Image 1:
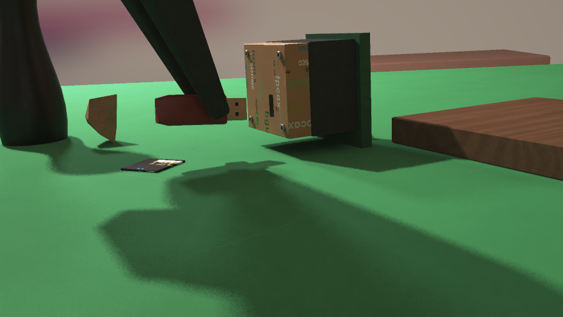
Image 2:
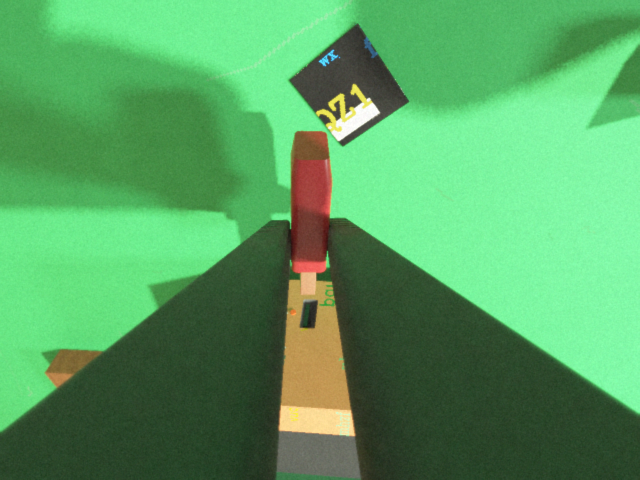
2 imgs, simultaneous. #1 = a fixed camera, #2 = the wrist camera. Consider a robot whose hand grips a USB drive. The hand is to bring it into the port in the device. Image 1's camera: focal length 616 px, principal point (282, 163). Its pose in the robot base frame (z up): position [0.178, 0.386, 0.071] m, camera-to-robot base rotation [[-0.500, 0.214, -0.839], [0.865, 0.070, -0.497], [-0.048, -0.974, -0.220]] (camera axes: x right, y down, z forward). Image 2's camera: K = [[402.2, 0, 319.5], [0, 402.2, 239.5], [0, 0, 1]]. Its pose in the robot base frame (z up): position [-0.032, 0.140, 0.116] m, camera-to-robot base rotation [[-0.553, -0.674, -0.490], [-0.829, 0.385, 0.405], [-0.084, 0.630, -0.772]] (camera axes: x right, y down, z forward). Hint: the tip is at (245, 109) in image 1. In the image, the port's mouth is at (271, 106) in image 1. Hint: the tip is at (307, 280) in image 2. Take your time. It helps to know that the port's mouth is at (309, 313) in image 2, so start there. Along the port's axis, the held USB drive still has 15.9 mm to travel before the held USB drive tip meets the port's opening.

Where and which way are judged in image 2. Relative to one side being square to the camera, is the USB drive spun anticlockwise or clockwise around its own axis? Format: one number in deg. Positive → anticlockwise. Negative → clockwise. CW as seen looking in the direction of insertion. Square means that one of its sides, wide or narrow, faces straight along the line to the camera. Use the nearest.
+2.7

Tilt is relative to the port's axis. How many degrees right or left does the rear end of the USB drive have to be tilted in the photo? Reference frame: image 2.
3.4° left.

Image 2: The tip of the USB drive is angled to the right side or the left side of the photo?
It is angled to the left side.

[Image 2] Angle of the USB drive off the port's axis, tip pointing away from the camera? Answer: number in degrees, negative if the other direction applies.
+5.2

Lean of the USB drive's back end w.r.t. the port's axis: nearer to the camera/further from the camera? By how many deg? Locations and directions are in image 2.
nearer, 5.2°

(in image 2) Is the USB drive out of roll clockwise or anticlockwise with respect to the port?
anticlockwise

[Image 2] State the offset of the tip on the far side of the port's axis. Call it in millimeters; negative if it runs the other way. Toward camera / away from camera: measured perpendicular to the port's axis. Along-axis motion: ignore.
0

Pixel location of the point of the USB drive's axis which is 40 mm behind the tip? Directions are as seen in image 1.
(172, 110)

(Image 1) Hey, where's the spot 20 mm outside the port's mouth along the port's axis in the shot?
(238, 109)

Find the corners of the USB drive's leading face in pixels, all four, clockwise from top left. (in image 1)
(243, 98), (246, 97), (247, 120), (244, 120)

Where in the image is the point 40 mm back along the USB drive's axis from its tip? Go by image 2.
(310, 174)

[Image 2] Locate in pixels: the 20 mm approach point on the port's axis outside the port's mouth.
(306, 270)

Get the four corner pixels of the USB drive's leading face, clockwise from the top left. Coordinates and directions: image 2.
(299, 266), (313, 265), (315, 295), (300, 295)

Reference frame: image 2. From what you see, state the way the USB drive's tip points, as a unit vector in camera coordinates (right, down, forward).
[-0.04, 0.72, 0.69]

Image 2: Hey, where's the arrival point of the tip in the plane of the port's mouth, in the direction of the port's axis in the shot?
(309, 313)

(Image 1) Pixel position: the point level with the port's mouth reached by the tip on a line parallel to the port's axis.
(271, 106)

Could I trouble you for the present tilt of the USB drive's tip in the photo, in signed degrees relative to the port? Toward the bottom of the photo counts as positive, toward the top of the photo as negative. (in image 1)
+5.2°

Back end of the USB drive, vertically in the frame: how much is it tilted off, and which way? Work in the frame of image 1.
5.2°, up

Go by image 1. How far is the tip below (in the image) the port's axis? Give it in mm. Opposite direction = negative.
0
